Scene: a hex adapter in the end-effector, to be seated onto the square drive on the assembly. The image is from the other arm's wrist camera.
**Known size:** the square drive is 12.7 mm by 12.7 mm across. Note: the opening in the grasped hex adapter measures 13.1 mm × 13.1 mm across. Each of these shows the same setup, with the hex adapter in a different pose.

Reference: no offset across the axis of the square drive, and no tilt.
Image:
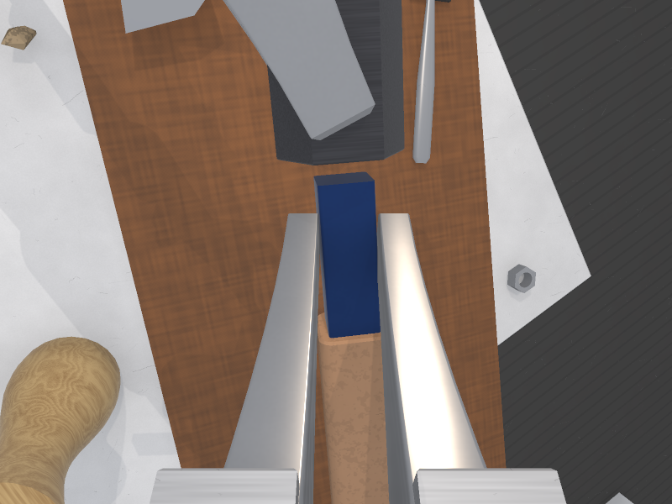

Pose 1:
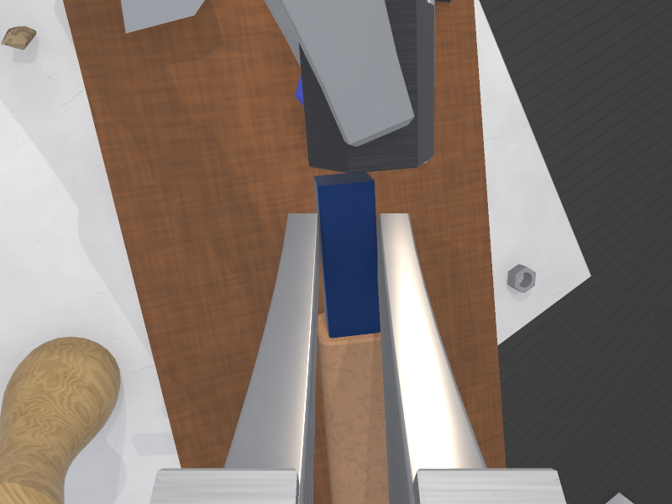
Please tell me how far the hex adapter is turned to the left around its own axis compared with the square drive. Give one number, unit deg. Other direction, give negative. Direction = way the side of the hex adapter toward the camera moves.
0.0
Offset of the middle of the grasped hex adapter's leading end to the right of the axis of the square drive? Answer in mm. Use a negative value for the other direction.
+6.9
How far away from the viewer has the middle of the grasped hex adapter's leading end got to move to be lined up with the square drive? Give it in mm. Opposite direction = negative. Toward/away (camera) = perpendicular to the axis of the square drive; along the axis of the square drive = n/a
-1.1

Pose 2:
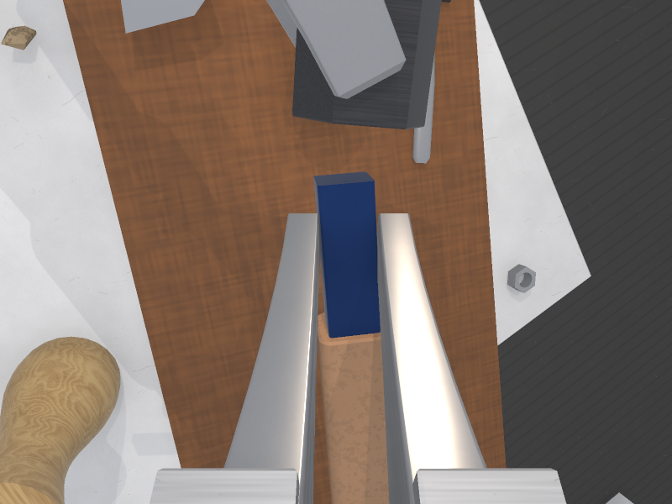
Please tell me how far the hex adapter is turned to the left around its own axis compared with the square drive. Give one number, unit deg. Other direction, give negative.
0.0
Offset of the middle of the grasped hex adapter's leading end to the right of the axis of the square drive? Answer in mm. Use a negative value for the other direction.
+4.3
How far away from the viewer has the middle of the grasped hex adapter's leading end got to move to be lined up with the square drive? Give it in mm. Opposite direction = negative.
+2.3

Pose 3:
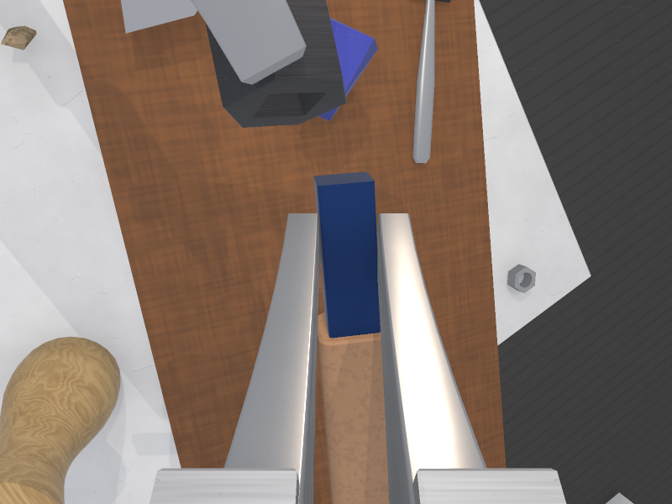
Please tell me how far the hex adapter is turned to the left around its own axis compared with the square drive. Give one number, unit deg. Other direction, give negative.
-22.2
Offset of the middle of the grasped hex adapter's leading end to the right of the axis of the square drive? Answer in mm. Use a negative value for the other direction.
-10.8
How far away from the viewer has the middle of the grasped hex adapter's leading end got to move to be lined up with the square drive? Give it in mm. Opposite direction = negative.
+0.1
